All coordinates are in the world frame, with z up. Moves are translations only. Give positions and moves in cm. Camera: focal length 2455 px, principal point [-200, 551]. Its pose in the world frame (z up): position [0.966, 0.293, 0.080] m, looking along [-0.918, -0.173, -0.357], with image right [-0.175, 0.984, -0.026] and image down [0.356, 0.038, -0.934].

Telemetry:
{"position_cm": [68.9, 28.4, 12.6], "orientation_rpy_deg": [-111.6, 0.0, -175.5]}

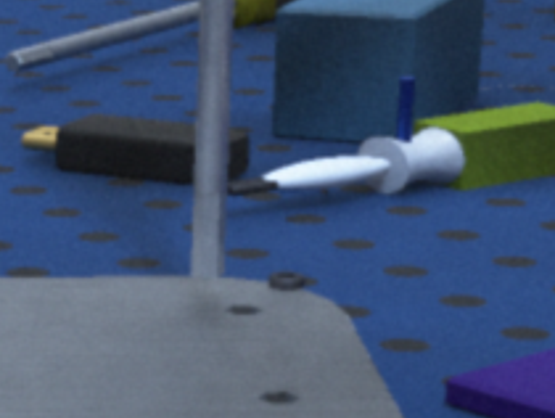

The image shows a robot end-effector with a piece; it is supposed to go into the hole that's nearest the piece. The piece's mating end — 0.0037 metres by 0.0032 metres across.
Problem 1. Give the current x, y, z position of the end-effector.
[68.9, 28.4, 12.6]
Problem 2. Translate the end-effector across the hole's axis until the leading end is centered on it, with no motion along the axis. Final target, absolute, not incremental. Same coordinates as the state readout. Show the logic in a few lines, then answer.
Now at [68.9, 28.4, 12.6]
Move by [0.3, 0.4, 0.0]
x: 68.9 + 0.3 = 69.2
y: 28.4 + 0.4 = 28.8
z: 12.6 + 0.0 = 12.6
Answer: [69.2, 28.8, 12.6]
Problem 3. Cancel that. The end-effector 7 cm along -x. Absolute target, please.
[61.9, 28.4, 12.6]
